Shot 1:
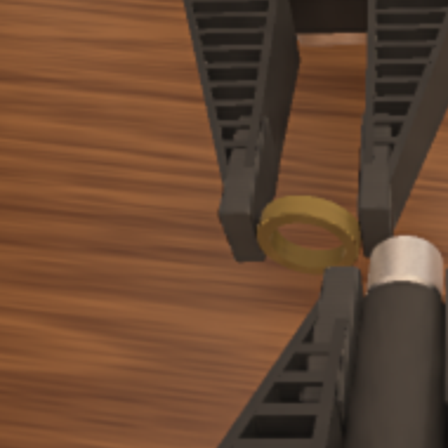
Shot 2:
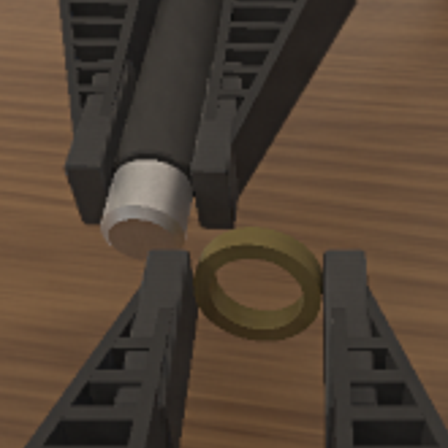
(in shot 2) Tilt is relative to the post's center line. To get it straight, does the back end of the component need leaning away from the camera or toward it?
Away from the camera

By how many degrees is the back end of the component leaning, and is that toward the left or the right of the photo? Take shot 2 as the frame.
6.8°, toward the left.

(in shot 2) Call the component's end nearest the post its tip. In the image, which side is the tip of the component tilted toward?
Right

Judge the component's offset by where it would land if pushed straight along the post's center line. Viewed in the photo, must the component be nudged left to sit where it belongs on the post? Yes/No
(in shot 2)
Yes
